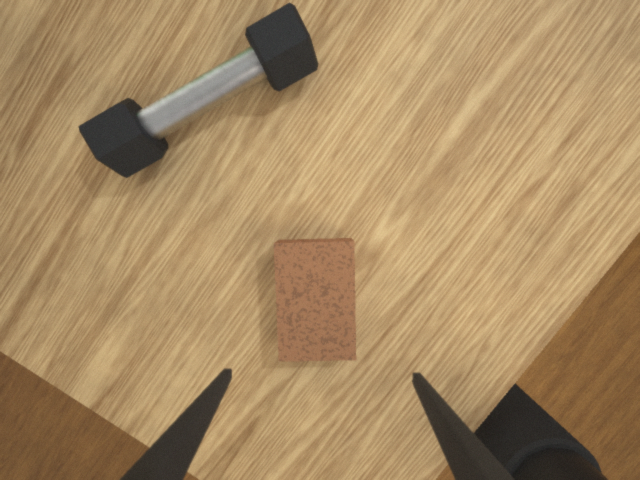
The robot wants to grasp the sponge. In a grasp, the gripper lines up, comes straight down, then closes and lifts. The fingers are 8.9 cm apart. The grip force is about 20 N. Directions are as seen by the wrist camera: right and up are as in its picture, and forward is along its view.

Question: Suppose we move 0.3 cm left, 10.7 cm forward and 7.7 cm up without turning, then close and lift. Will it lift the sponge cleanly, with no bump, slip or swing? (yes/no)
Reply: no

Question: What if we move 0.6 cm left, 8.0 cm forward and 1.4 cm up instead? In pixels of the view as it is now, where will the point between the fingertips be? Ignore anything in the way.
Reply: (313, 309)

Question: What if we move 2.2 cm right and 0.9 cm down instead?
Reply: (366, 393)

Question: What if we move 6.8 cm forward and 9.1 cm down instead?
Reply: (321, 460)
